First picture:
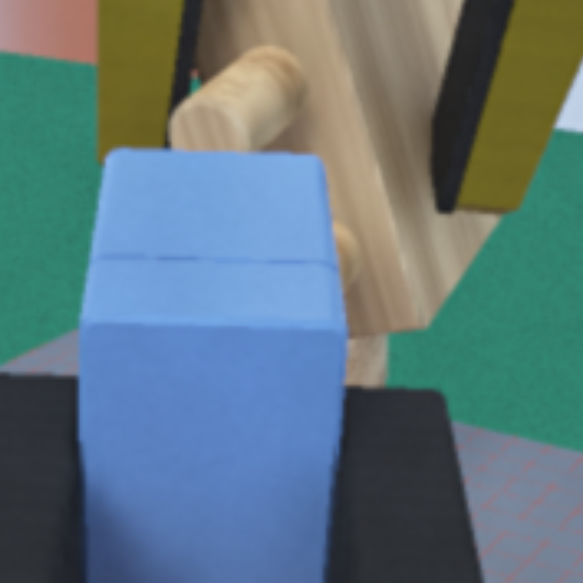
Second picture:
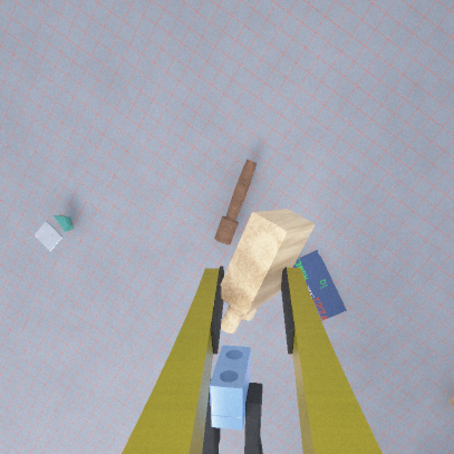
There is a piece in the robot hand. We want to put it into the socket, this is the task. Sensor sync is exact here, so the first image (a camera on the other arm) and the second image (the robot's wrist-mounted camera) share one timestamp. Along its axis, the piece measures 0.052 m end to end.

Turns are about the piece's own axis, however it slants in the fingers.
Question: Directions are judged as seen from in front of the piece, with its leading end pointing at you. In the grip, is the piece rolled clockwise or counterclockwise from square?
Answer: Counterclockwise
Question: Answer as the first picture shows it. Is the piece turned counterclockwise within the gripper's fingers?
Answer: Yes
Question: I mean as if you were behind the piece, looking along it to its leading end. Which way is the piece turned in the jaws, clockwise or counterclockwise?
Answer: Clockwise
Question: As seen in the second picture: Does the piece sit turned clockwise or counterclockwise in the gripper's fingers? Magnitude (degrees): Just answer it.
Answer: Clockwise, 27.7 degrees
